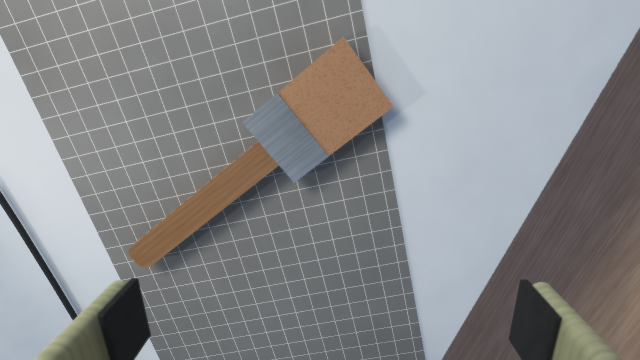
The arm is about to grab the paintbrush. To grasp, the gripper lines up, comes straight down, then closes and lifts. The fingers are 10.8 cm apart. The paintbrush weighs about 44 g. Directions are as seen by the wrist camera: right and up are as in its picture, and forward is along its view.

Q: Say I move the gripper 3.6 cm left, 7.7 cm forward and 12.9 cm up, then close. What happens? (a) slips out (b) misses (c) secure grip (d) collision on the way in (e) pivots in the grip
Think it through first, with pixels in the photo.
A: Open fingertips: [151, 6] and [357, 0]
Their height above the table: 0.6 cm
Way in: clear.
Between the pads: nothing. They close 0.7 cm to the side of it.
Answer: b

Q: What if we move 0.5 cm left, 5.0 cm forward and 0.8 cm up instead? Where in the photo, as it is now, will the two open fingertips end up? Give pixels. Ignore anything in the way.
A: [190, 246] and [435, 246]

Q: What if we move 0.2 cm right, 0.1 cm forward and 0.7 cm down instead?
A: [153, 328] and [515, 332]

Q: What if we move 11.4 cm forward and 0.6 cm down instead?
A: [237, 248] and [409, 248]

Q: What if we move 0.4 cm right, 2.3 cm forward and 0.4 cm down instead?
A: [187, 295] and [486, 296]

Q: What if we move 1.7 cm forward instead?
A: [170, 288] and [484, 290]

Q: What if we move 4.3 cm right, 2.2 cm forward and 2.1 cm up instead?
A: [294, 226] and [599, 225]

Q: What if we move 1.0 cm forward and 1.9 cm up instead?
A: [161, 237] and [495, 236]
